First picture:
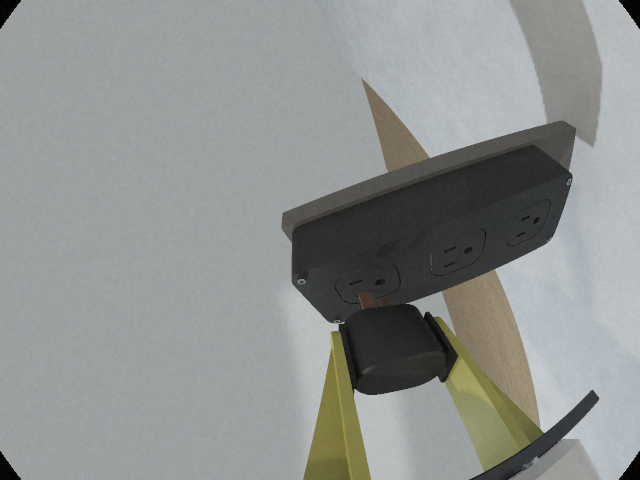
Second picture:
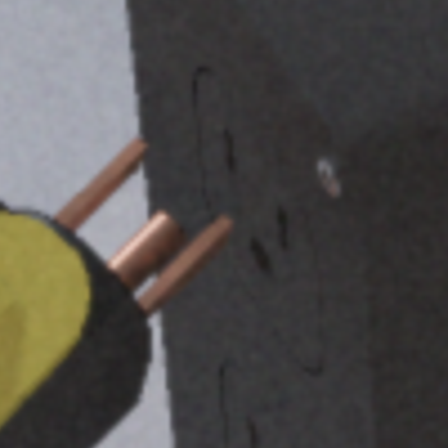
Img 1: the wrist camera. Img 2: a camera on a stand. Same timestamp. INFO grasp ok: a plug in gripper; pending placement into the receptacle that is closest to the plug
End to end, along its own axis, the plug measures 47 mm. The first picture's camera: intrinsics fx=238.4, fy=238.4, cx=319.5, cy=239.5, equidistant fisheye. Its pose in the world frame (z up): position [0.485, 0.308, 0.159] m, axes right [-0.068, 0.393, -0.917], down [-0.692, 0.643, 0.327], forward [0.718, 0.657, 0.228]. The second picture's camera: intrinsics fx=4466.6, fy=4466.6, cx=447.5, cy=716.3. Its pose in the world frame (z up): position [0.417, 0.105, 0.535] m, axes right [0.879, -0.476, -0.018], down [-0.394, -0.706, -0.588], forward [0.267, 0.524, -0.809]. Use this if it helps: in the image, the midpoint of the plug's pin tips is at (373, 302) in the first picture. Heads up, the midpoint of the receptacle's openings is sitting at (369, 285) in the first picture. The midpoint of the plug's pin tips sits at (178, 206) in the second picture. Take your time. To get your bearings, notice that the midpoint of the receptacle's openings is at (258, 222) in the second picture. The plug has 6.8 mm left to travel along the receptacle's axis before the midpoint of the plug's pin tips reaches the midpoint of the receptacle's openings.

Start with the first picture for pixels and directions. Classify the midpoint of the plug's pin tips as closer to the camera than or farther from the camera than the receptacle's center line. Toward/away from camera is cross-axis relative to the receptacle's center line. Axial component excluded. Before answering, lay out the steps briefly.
The first picture: tip at (373, 302), receptacle at (369, 285)
The second picture: tip at (178, 206), receptacle at (258, 222)
Let g be the gap along the axis, d the offset away from the first picture's camera, and s the offset to the right in the first picture
s ≈ 0.1 mm
In the first picture it looks 9.0 mm out along the axis: 0.84 g + 0.55 d = 9.0
In the second picture it looks -4.9 mm across the axis (down is positive): -0.83 d + 0.55 s = -4.9
Solving: g = 6.8 mm, d = 6.0 mm
Answer: Farther
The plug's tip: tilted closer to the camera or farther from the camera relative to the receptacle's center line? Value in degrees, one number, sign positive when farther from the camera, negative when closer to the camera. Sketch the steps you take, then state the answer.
If it were straight, the plug would be seen about 61° from end-on
It's seen about 41° from end-on
Its back end leans 61 - 41 = 20° closer to the camera, so its tip points farther from the camera
Answer: 20
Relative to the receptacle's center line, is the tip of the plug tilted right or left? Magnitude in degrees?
6° left
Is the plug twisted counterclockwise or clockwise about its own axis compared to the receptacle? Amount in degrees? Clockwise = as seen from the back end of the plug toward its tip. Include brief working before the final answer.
Across its tip, its midline runs from (357, 304) to (388, 300)
Matched to the receptacle, that would run from (358, 308) to (387, 296)
So it's rolled about 23° clockwise
Answer: 23° clockwise
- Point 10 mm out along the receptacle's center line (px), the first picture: (373, 302)
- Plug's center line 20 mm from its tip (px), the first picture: (384, 328)
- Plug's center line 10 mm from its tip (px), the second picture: (117, 266)
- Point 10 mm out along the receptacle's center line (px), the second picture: (177, 255)
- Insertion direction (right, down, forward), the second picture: [0.88, -0.39, 0.27]
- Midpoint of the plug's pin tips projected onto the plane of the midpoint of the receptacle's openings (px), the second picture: (234, 184)
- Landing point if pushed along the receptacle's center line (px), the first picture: (370, 291)
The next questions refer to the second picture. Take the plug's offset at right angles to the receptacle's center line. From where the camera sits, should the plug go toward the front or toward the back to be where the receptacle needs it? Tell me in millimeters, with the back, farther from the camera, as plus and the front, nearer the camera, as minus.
-3.3 mm
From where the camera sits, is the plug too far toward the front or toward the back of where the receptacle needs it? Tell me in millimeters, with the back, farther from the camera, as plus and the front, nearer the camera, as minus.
+3.3 mm
